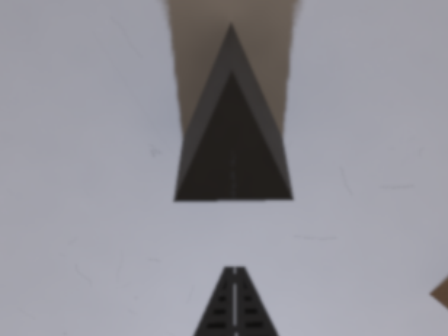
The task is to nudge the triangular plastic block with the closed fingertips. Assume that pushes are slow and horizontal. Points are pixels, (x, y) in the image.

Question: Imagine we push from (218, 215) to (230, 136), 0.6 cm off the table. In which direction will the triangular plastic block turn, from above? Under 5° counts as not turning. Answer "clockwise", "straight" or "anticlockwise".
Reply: straight
